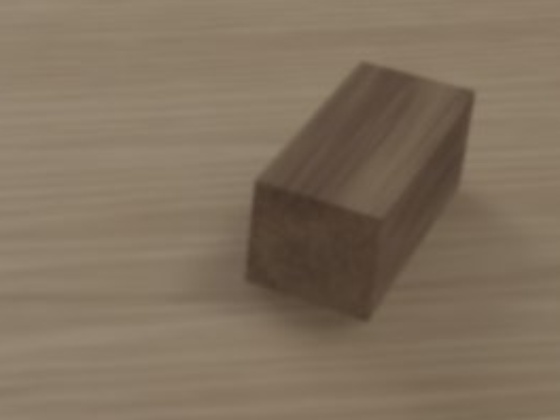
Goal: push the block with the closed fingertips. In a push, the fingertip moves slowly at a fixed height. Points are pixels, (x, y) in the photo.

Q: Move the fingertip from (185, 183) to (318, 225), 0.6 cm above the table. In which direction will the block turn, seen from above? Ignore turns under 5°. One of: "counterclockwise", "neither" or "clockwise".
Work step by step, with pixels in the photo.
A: In the photo, it goes mostly right.
The center of mass is at (364, 182). Projected to the push's height, it's at (360, 206).
The push's line passes below the center of mass.
Pushing right, below the center of mass, turns it counterclockwise.
Answer: counterclockwise
